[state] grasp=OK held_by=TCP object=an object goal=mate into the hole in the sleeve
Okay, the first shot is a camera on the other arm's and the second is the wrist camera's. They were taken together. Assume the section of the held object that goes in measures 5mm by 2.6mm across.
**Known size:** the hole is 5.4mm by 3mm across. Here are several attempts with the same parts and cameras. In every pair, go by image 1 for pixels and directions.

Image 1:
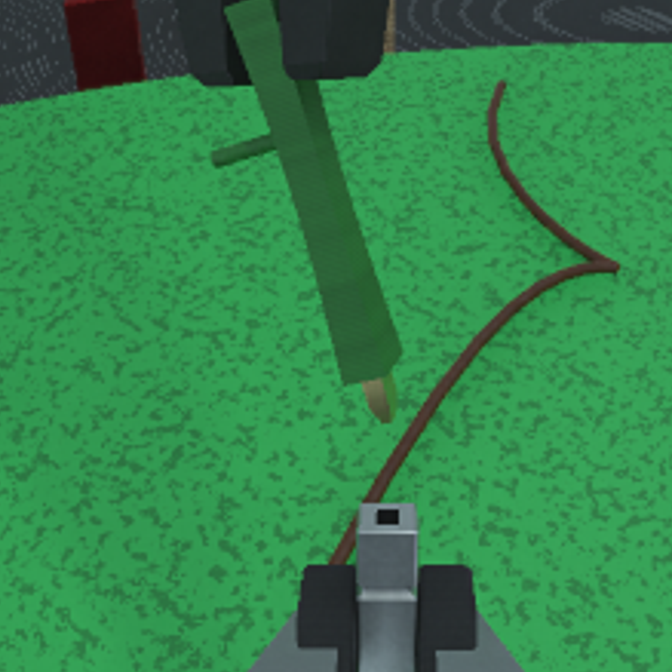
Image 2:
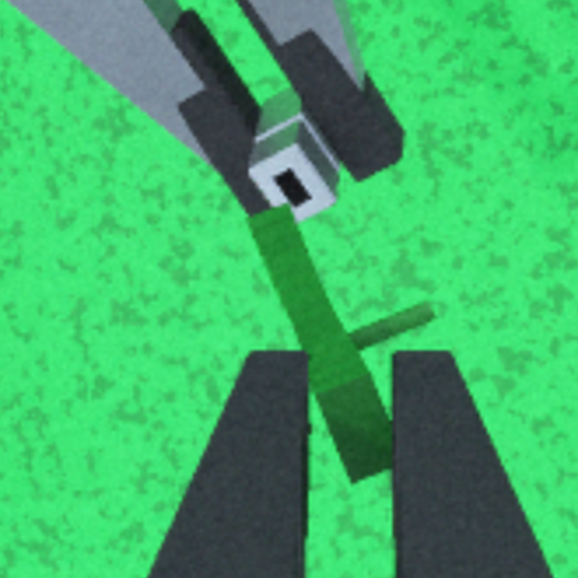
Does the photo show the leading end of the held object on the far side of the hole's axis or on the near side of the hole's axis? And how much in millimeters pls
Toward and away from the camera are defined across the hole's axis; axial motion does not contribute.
2.3 mm to the near side

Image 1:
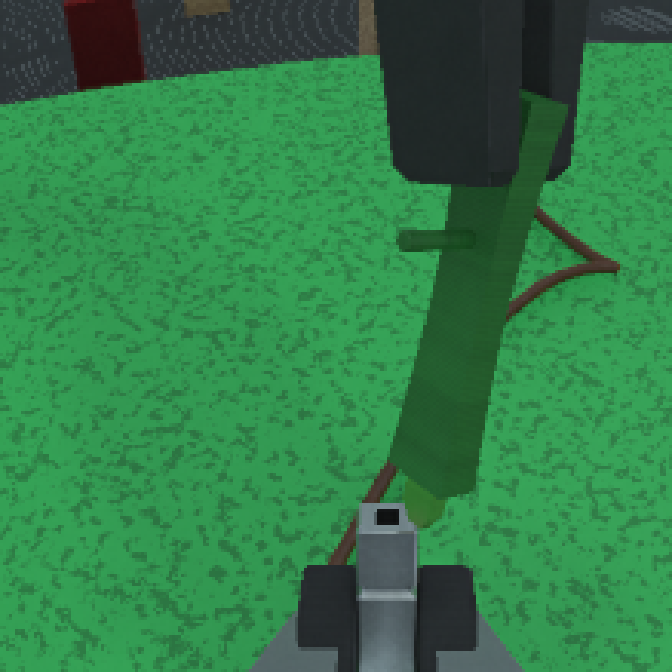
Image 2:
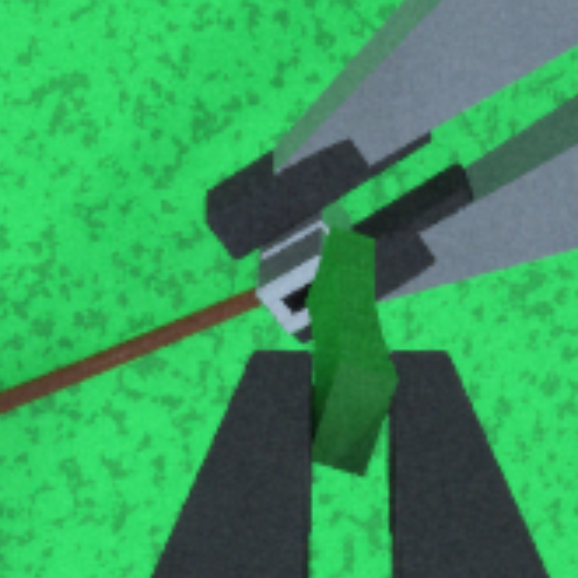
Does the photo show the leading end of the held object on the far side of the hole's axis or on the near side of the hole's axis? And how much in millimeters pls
7.9 mm to the near side
